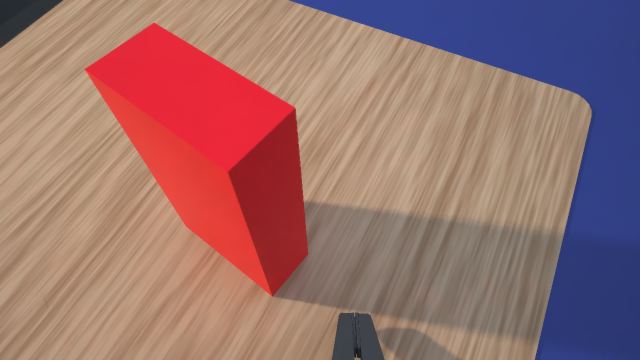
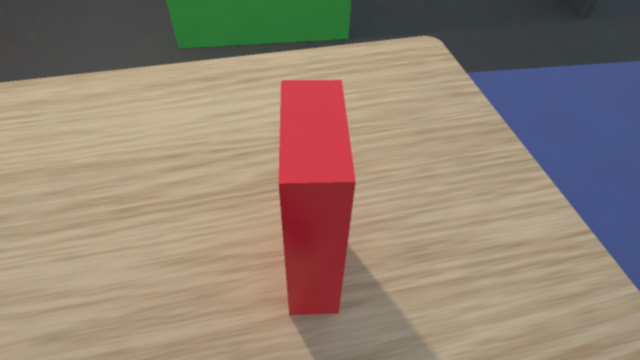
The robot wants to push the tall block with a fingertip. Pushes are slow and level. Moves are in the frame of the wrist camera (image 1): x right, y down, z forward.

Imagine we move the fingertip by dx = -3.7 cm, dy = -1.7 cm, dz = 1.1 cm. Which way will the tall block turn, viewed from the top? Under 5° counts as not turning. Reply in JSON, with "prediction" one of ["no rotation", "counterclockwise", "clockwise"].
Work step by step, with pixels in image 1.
The push goes from (354, 317) to (257, 265).
In image 1, it goes mostly left.
The center of mass is at (224, 184). Projected to the push's height, it's at (242, 231).
The push's line passes below the center of mass.
Pushing left, below the center of mass, turns it clockwise.
Answer: {"prediction": "clockwise"}
